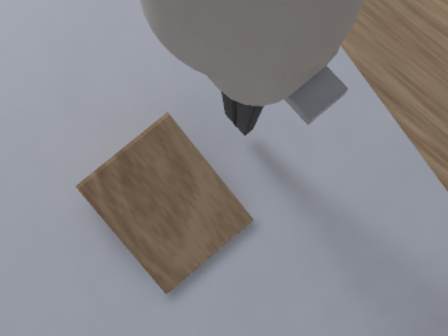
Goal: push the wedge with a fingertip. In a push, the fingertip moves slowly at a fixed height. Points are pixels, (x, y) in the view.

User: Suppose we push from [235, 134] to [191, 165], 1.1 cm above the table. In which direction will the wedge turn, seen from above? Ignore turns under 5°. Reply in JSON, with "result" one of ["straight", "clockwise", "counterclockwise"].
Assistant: {"result": "straight"}
